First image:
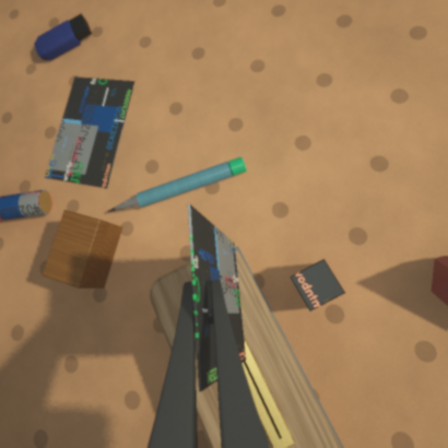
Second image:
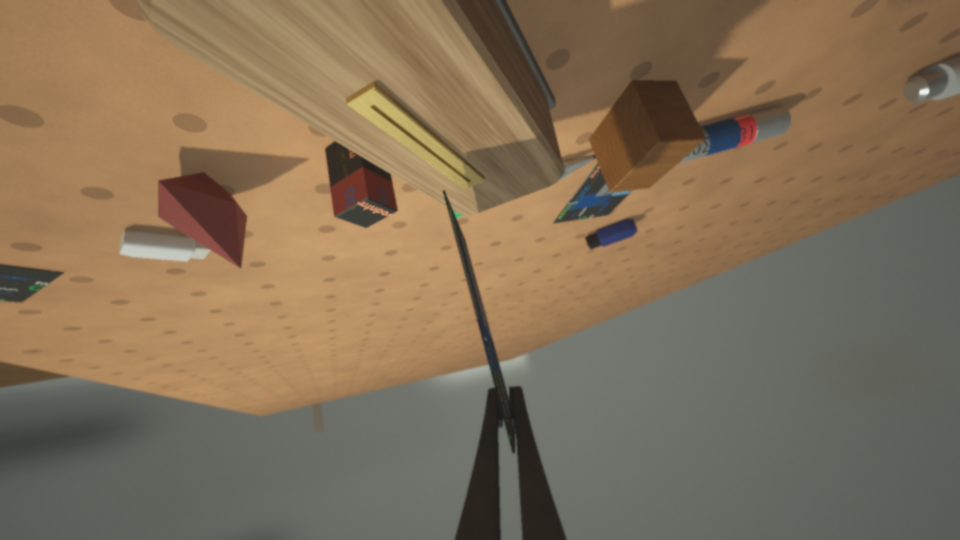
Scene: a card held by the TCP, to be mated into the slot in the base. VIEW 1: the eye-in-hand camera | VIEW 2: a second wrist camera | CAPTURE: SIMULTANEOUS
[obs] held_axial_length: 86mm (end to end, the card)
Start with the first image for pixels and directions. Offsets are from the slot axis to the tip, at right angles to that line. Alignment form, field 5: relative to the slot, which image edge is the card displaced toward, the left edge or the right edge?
Left edge

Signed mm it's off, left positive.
3.3 mm

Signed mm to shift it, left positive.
-3.3 mm

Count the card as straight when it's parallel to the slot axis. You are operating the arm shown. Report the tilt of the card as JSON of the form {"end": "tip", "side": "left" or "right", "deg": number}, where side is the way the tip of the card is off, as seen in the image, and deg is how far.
{"end": "tip", "side": "right", "deg": 6}

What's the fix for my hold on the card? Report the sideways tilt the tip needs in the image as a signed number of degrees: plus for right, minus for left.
-6°

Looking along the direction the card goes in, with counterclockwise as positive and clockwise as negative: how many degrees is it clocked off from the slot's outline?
-22°

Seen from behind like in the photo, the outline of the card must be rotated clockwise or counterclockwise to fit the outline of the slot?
counterclockwise

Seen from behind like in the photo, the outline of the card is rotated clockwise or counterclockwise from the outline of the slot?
clockwise

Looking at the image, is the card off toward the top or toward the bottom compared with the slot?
It's off toward the top of the image.

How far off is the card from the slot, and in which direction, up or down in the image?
35.1 mm up
